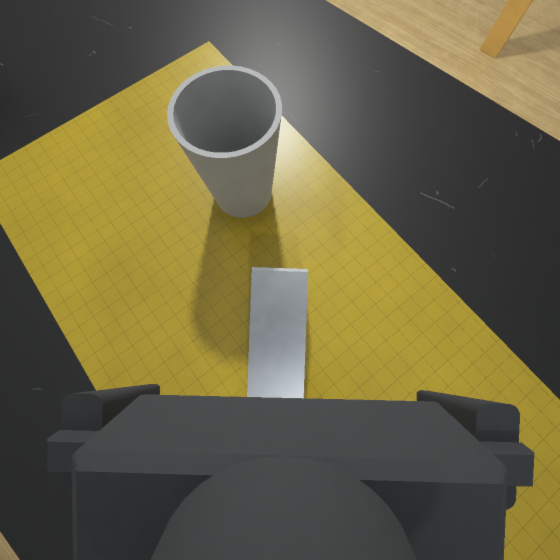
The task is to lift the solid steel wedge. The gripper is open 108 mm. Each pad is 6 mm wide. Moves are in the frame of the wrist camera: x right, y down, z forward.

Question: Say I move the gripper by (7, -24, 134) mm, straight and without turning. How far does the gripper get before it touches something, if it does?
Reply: About 109 mm
